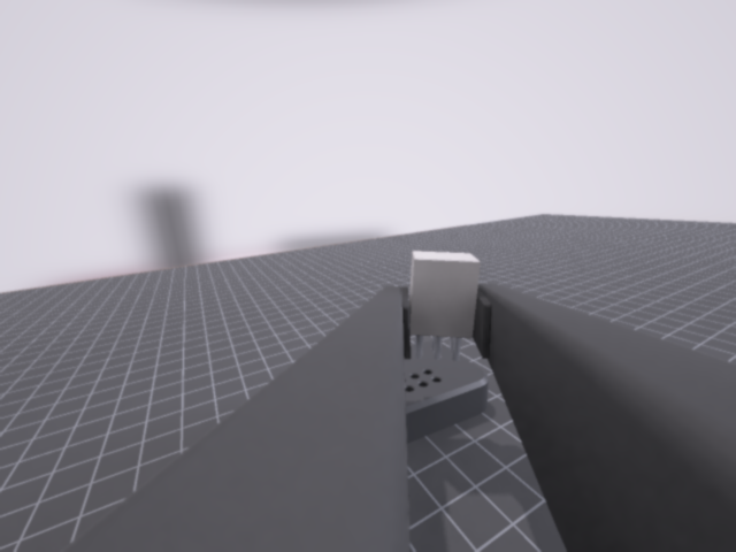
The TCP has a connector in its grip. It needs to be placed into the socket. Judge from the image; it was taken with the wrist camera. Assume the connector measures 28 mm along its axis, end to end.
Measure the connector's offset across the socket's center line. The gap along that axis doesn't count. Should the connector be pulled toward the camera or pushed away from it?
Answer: pushed

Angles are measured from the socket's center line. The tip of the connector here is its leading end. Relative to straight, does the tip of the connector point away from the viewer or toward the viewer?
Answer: toward

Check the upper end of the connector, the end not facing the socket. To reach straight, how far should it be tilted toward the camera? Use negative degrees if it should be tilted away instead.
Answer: 2°

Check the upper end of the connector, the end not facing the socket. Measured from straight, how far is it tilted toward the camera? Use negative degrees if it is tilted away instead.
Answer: -2°

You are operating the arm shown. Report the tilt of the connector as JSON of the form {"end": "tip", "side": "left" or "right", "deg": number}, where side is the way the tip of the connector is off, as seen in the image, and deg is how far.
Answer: {"end": "tip", "side": "left", "deg": 5}

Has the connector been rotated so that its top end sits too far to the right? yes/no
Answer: yes

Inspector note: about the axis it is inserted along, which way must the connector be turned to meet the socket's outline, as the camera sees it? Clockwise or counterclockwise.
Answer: counterclockwise

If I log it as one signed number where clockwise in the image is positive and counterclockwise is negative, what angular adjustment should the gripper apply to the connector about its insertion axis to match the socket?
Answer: -29°

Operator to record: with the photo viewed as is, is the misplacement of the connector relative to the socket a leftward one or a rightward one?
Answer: Rightward

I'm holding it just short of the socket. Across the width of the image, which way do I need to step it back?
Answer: To the left.
